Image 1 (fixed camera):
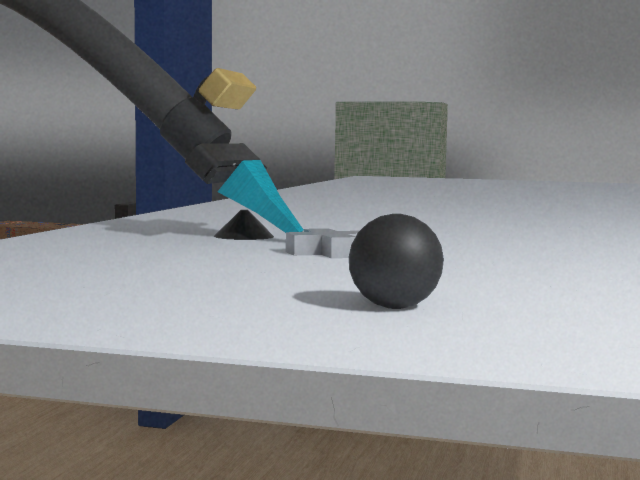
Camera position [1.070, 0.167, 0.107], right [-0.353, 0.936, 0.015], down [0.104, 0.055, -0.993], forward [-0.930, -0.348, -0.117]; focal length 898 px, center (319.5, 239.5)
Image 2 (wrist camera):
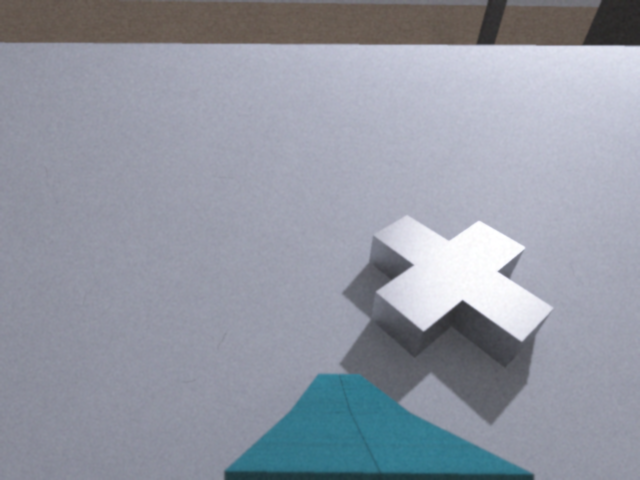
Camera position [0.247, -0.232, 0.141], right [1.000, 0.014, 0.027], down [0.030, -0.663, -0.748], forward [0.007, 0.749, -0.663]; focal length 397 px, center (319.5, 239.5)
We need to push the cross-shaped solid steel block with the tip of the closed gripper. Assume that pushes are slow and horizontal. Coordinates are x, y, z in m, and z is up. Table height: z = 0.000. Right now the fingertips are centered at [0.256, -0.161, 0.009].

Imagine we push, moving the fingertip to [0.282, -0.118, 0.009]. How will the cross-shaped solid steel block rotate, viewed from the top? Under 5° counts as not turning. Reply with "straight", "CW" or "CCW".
CW

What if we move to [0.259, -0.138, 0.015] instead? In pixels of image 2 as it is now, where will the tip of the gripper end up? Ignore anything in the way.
[345, 322]
